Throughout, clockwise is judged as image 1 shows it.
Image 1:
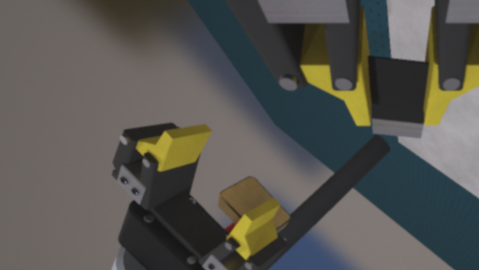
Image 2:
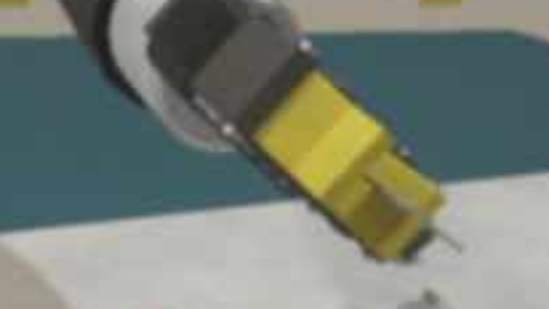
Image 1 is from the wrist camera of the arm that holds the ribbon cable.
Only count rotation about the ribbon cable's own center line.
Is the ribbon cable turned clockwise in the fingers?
yes
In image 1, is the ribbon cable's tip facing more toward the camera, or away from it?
away
